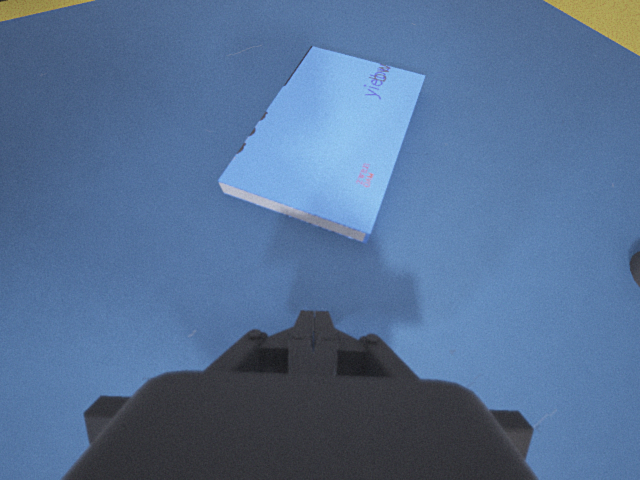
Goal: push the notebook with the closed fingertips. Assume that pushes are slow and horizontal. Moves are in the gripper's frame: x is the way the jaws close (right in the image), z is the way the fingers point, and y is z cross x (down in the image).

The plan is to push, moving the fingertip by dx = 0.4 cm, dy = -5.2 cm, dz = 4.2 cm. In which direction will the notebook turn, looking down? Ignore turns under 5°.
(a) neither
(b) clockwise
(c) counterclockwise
a

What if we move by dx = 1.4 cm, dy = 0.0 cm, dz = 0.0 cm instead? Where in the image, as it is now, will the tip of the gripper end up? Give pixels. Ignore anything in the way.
(345, 323)
